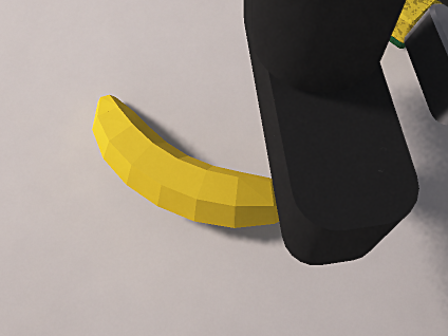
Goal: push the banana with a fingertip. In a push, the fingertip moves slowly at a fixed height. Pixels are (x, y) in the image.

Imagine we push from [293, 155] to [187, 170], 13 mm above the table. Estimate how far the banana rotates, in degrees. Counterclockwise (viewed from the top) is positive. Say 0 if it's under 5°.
-9
